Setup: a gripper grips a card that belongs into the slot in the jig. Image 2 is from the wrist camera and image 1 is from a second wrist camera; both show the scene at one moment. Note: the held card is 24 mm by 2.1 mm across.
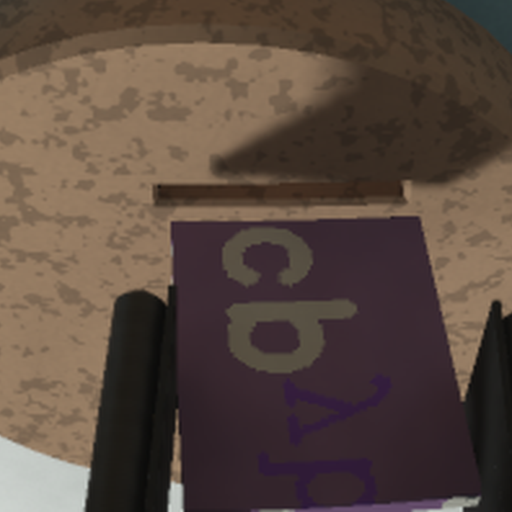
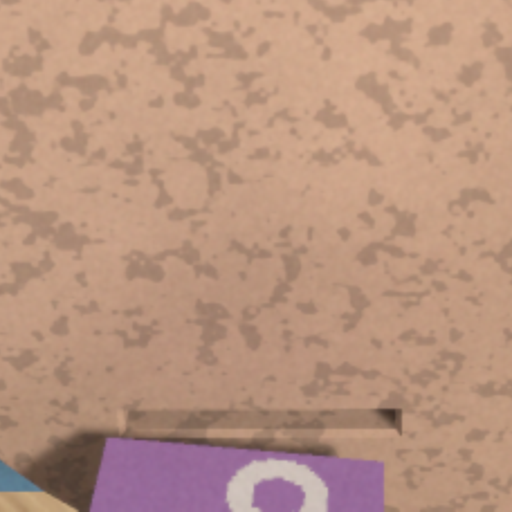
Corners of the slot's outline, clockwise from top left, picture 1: (157, 187), (406, 184), (404, 200), (159, 203)
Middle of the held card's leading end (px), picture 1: (295, 225)
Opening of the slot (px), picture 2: (259, 423)
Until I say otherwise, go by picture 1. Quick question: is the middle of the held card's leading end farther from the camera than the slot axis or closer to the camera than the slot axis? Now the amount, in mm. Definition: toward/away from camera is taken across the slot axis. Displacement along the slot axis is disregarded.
Farther, 0.2 mm
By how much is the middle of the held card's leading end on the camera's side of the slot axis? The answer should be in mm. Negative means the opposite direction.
-0.2
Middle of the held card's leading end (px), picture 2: (244, 456)
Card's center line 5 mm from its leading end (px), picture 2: (238, 502)
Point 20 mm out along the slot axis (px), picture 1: (288, 358)
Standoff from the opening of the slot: 3.9 mm
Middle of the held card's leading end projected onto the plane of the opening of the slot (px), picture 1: (294, 196)
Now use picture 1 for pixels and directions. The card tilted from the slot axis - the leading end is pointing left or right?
Left
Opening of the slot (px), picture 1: (282, 195)
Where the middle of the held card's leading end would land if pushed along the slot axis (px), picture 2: (245, 422)
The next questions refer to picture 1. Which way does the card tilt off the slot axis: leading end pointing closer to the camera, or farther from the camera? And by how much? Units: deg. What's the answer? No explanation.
0°
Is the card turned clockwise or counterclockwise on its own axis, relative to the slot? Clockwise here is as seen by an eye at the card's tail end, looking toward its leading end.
Clockwise
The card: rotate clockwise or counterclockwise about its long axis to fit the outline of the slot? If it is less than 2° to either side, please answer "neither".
Counterclockwise
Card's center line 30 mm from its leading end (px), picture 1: (331, 491)
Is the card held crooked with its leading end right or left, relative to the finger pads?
Left
